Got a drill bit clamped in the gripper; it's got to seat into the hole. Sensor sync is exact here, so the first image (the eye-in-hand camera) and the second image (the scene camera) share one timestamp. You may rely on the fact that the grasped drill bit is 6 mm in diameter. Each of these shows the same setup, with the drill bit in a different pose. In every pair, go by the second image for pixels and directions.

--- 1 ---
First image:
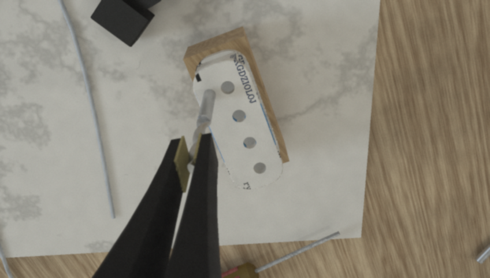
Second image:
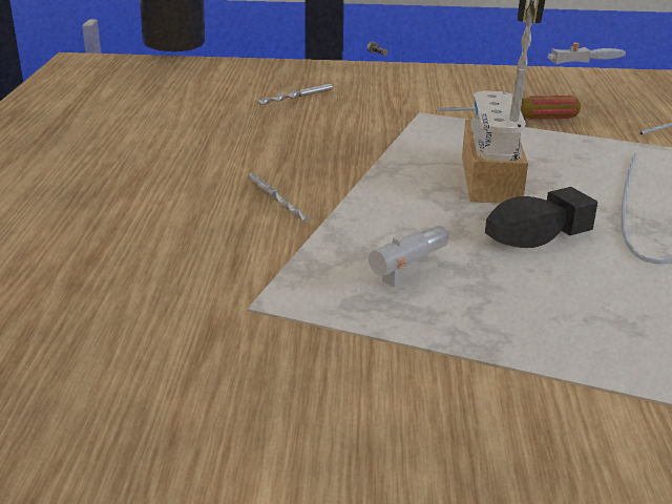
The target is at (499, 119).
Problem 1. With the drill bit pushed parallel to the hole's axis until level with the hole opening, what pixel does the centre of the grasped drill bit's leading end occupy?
(513, 120)

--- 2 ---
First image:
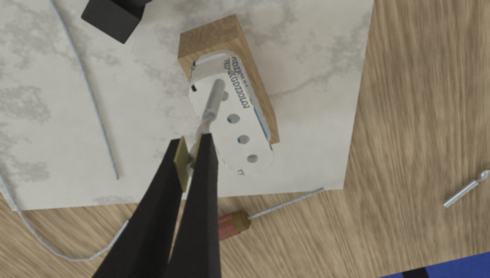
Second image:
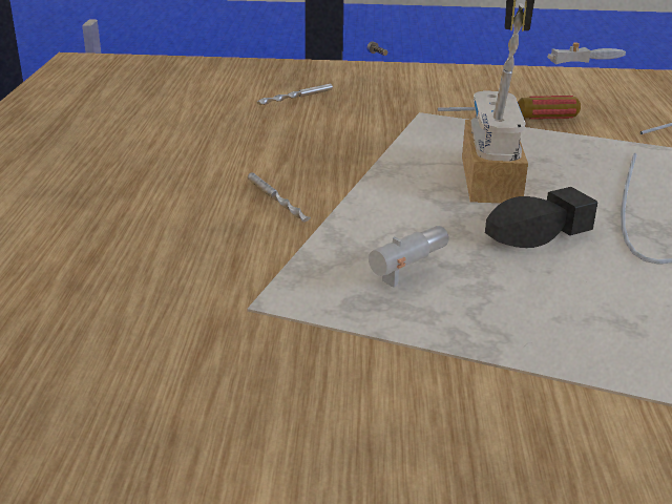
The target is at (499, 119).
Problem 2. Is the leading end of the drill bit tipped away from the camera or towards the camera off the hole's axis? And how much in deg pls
away, 13°
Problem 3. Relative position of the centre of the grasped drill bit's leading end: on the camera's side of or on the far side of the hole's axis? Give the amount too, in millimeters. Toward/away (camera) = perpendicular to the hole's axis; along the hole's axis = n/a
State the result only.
camera's side, 10.6 mm
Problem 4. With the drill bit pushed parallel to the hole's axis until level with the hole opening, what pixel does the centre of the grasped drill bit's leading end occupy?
(496, 125)

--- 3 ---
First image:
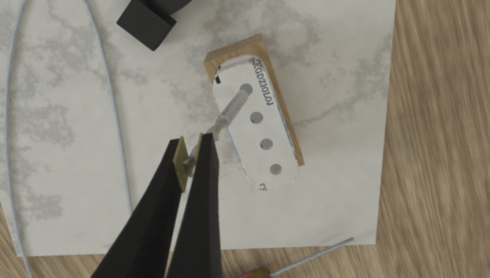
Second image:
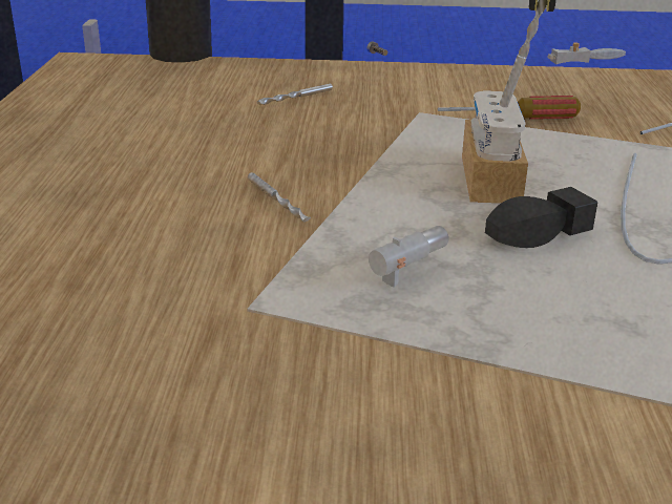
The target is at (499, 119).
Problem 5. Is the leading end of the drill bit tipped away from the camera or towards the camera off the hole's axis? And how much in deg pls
0°
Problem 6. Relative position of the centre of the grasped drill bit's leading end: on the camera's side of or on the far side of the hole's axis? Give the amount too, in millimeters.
camera's side, 0.2 mm
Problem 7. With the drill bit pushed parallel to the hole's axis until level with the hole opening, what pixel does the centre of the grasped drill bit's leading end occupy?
(501, 120)

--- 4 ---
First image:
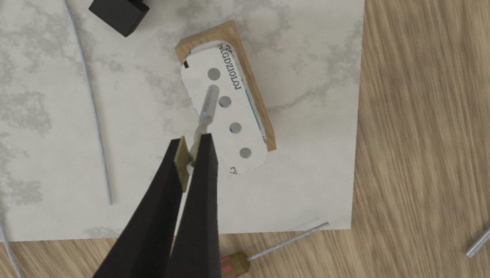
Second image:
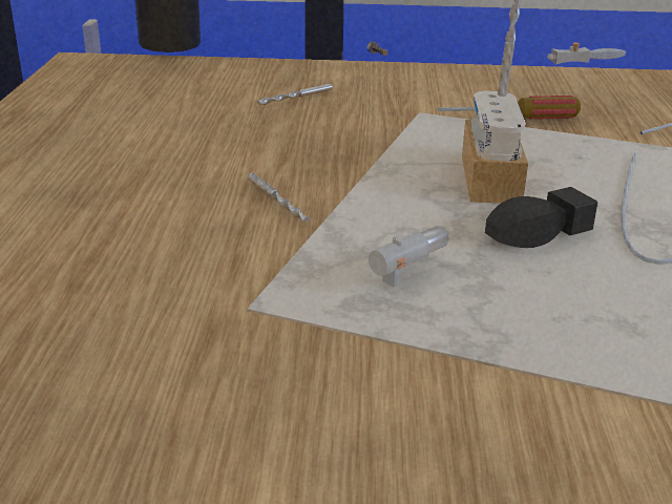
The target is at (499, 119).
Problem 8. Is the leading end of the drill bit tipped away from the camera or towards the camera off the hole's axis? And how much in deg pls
towards, 3°
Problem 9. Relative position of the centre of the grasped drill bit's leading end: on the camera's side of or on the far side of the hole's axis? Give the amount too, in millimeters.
far side, 3.9 mm
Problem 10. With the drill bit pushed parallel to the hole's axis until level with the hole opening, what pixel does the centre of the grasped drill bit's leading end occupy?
(499, 117)

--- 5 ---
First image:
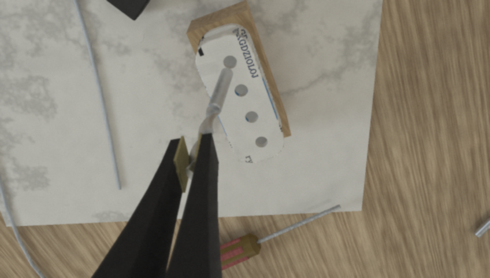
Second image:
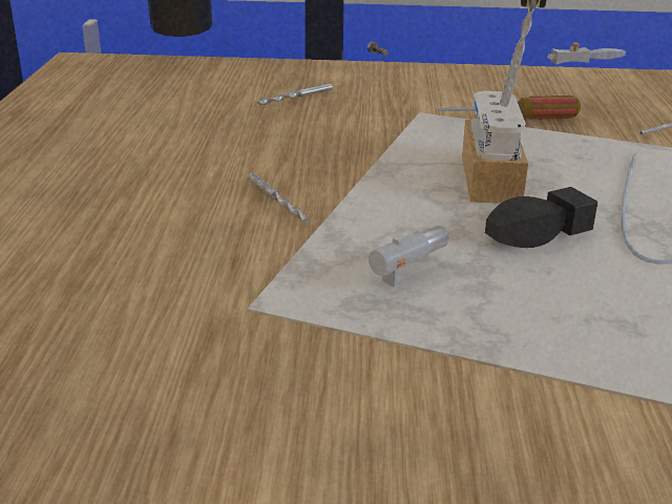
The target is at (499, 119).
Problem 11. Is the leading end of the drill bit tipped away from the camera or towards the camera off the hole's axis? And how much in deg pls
towards, 5°
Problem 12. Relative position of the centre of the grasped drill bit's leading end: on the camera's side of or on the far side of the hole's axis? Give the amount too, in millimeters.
far side, 2.0 mm
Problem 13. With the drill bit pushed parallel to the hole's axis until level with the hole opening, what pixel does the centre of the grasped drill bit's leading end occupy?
(501, 118)

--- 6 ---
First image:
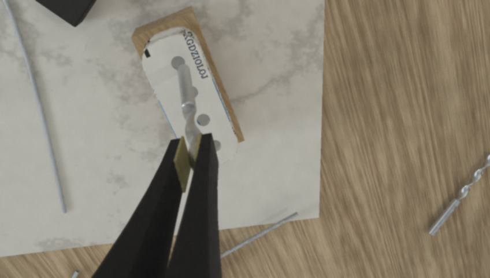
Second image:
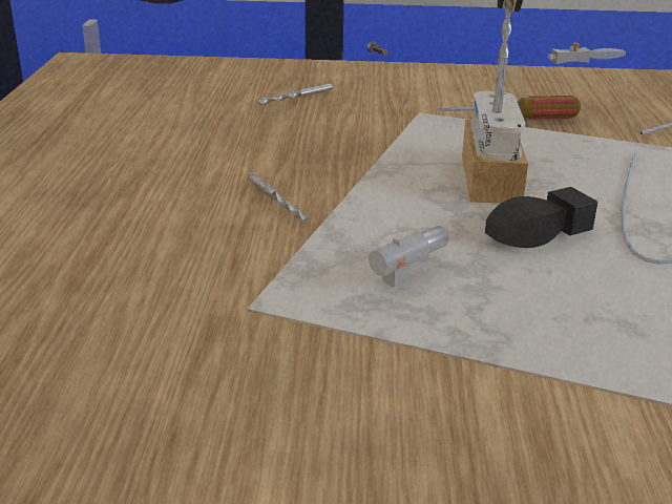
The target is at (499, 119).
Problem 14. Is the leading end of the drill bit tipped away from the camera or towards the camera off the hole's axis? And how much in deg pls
towards, 13°
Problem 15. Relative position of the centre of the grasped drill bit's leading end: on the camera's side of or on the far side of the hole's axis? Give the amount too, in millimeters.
far side, 2.4 mm
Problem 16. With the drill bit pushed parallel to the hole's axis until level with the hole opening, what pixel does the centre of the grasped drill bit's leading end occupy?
(496, 118)
